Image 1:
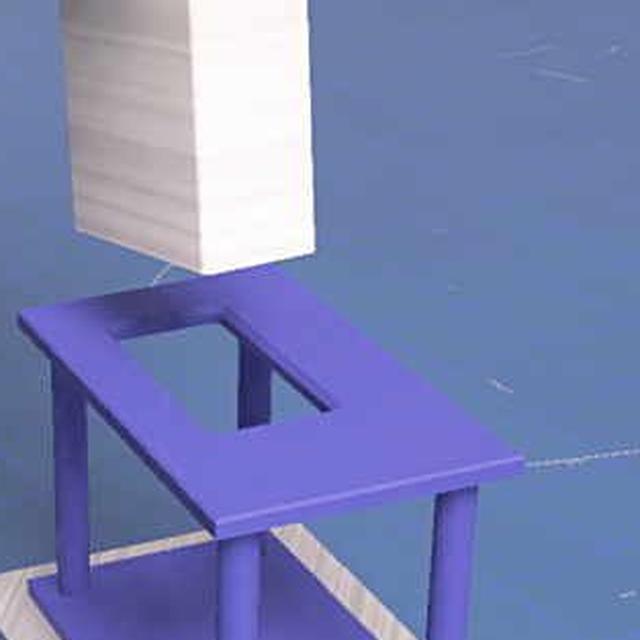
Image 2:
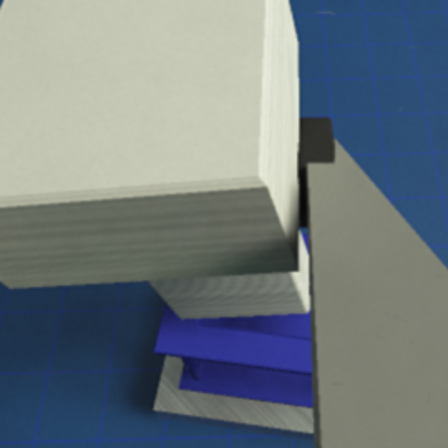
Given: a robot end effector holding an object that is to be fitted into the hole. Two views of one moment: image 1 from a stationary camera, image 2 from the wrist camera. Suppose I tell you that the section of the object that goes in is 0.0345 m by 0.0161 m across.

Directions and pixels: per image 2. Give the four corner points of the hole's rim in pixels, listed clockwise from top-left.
(210, 266), (327, 280), (321, 338), (198, 322)
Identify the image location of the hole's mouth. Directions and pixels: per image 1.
(216, 364)
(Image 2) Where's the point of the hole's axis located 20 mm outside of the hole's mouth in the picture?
(260, 275)
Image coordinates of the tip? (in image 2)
(244, 285)
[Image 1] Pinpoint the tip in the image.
(189, 238)
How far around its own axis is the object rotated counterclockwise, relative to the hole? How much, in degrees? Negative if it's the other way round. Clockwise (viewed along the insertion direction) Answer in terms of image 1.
7.1
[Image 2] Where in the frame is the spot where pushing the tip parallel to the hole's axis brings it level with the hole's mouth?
(248, 306)
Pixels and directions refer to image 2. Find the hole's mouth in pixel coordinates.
(263, 300)
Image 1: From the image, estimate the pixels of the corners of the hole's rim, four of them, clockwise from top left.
(107, 326), (218, 305), (336, 406), (214, 431)
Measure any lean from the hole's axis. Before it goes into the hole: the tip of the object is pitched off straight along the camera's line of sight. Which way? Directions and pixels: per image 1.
Toward the lens
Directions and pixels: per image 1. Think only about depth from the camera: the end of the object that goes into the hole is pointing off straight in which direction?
Toward the camera
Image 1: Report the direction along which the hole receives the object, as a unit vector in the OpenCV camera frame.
[0.07, 0.88, 0.47]
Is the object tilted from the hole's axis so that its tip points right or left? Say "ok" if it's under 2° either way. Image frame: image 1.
Right
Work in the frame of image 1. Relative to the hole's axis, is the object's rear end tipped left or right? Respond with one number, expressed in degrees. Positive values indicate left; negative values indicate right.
3.1
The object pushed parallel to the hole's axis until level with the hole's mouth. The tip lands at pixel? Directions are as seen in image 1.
(188, 355)
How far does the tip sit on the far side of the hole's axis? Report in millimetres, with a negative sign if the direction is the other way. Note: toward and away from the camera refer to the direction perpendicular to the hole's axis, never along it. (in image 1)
3
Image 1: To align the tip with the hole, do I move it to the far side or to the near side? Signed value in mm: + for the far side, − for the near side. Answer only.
-3
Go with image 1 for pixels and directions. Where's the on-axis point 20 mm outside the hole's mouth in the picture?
(218, 222)
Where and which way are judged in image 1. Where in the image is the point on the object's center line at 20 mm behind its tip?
(181, 85)
